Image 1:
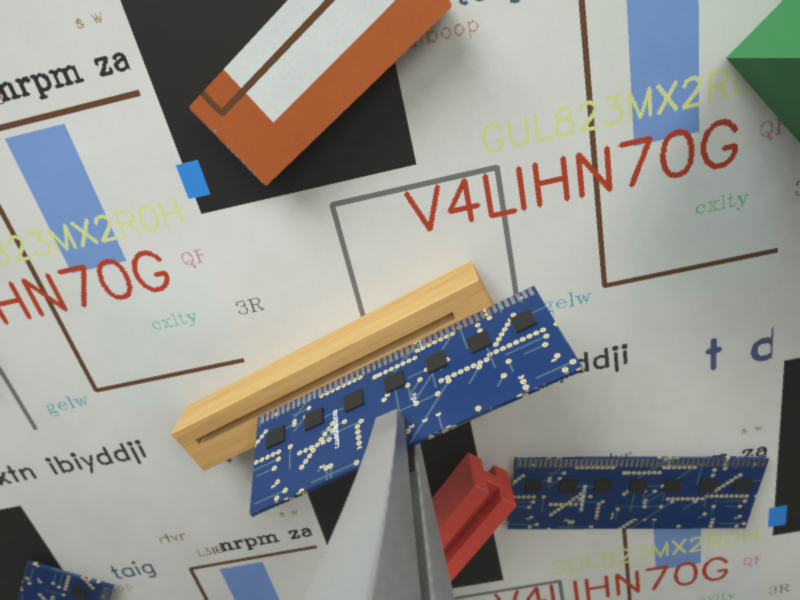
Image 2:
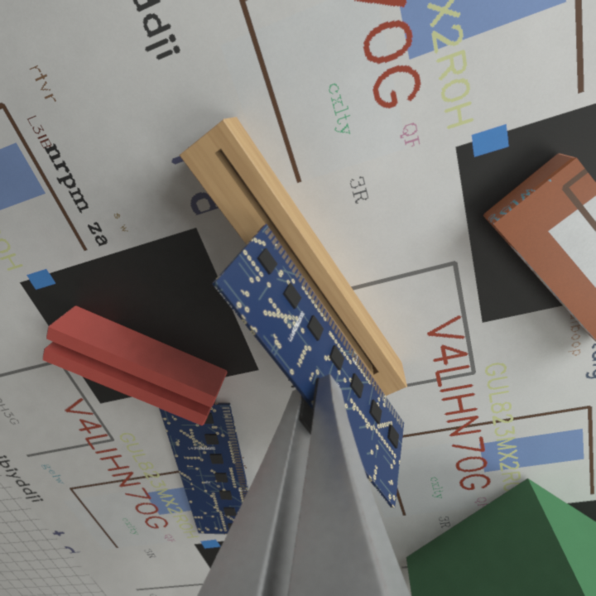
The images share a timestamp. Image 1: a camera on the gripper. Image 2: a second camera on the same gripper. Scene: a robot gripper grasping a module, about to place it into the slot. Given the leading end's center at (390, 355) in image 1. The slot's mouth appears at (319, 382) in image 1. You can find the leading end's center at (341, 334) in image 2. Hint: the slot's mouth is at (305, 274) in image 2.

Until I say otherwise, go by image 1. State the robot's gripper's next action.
Tilt the module's back end 9 degrees to the left and 11 degrees toward the viewer, pivoting on its leading end. Move the module 22 mm to the left and 15 mm away from the viewer. Then slide it straight in.
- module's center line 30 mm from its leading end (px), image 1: (404, 427)
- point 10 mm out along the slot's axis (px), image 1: (315, 399)
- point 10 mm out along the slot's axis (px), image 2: (303, 286)
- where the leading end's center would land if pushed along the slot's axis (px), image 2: (341, 330)
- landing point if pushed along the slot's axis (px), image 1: (390, 351)

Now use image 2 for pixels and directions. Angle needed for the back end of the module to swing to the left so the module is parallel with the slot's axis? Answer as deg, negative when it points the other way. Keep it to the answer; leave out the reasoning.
-11

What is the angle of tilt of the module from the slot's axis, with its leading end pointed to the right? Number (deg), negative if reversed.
+11
